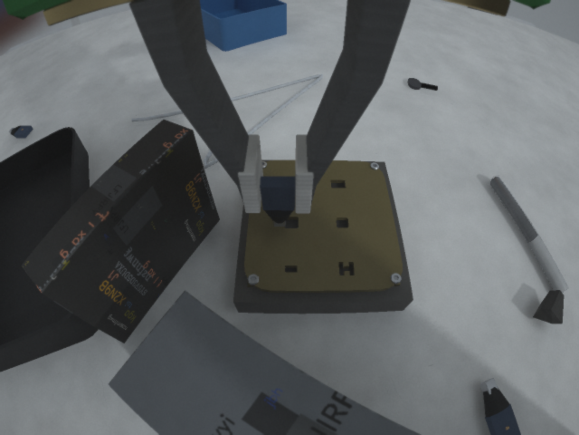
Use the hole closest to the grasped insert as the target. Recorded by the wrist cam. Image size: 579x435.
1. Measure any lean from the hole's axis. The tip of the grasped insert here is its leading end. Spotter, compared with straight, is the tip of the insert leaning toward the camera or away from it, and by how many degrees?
Away from the camera, 10°
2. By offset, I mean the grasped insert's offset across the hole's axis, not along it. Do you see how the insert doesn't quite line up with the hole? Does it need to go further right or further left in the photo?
It needs to go further right.
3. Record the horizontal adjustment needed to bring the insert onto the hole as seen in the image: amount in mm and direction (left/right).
7 mm right
